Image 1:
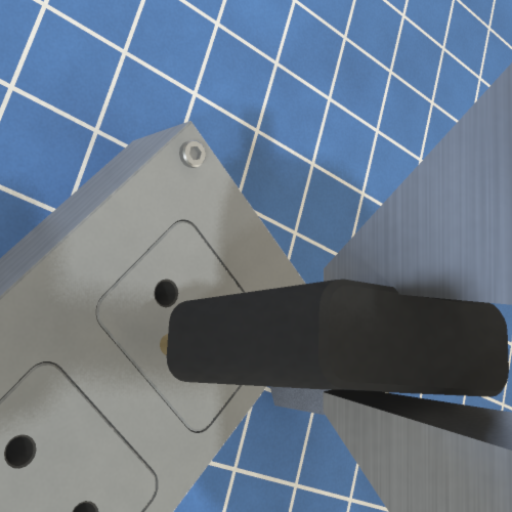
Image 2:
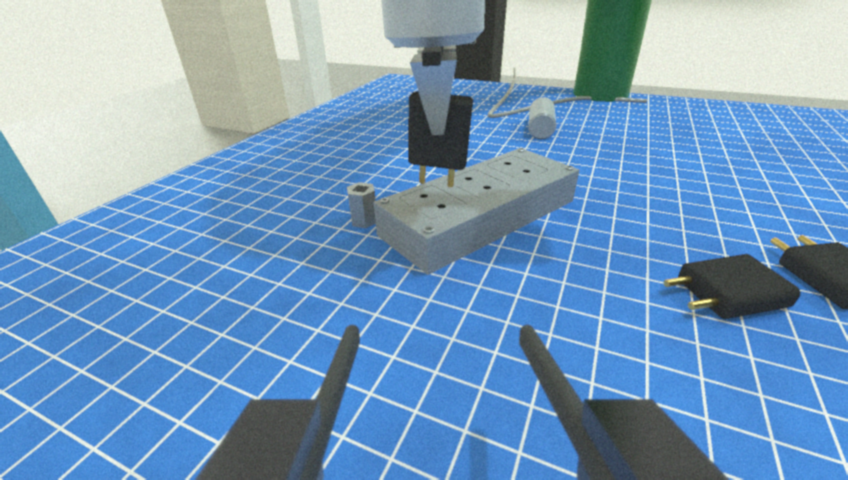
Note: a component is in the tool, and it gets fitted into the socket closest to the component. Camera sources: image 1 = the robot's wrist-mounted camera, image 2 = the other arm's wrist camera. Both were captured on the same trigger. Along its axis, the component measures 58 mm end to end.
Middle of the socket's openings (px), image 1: x=191, y=325
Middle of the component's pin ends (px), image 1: x=209, y=348
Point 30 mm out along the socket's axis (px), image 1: x=280, y=330
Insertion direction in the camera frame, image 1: [-0.60, 0.09, 0.80]
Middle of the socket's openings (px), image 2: x=432, y=201
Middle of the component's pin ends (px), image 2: x=436, y=184
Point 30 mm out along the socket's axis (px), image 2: x=432, y=158
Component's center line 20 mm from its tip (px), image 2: x=437, y=157
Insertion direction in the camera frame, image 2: [0.02, 0.82, 0.57]
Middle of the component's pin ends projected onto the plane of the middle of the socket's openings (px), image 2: x=436, y=198
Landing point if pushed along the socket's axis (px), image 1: x=182, y=345
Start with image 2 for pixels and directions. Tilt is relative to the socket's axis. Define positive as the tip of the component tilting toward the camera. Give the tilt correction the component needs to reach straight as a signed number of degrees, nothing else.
5
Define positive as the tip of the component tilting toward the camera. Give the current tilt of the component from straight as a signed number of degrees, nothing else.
-5
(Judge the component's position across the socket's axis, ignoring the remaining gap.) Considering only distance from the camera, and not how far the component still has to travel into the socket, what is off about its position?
It is too far from the camera
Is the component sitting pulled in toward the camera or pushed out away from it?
Pushed out away from the camera, 4.1 mm.
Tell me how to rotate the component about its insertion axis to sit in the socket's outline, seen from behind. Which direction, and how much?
Clockwise, 40 degrees
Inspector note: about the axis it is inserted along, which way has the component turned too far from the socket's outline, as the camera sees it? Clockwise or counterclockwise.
counterclockwise
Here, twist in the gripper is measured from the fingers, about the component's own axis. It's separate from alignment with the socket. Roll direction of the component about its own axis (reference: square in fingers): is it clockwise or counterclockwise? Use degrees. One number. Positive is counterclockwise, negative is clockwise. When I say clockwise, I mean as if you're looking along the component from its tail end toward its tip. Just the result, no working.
-8
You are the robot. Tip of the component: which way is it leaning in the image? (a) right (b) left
b
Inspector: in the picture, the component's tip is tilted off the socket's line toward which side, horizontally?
Left
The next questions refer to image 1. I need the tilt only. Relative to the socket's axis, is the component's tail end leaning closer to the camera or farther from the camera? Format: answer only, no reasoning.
Closer
